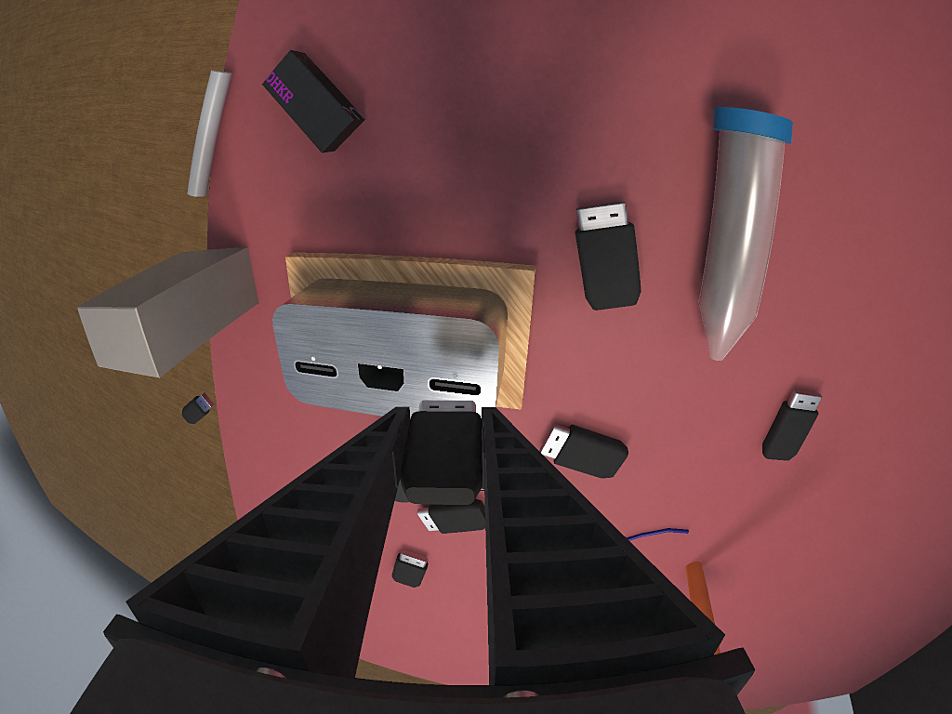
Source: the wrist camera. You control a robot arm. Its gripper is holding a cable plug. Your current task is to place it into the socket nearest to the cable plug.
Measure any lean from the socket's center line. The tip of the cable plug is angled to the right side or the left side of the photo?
It is angled to the left side.
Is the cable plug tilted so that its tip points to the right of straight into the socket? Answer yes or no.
no
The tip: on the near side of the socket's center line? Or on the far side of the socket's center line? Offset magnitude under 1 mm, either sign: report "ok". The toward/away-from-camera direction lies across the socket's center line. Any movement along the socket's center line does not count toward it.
near side
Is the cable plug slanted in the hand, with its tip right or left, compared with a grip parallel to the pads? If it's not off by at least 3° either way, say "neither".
neither
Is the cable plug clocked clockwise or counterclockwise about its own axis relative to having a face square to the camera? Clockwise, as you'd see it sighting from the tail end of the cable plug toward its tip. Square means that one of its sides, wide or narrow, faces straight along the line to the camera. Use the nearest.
counterclockwise
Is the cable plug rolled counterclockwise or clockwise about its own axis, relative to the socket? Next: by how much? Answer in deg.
counterclockwise, 2°
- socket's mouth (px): (454,387)
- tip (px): (447,405)
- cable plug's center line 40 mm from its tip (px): (441,479)
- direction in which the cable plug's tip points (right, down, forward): [0.00, -0.51, 0.86]
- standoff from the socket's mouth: 16 mm
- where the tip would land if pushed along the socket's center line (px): (456,383)
